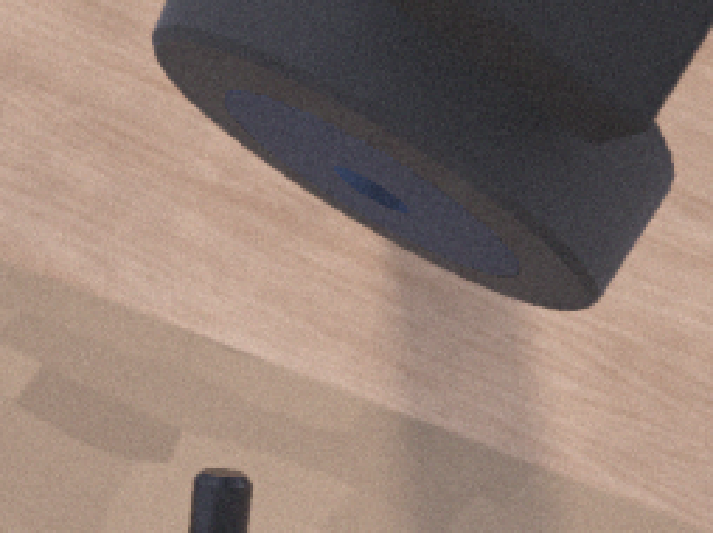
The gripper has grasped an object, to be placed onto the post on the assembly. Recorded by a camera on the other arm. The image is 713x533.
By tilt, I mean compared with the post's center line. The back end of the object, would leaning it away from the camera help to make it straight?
No
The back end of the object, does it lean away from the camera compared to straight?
Yes
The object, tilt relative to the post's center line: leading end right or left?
left
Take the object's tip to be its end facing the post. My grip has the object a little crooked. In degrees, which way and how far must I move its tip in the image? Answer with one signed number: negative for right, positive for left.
-22.9°
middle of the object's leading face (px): (371, 190)
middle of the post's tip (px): (223, 472)
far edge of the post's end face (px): (225, 468)
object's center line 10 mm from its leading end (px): (421, 95)
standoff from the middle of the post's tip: 32 mm
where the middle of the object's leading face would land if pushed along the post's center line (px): (329, 483)
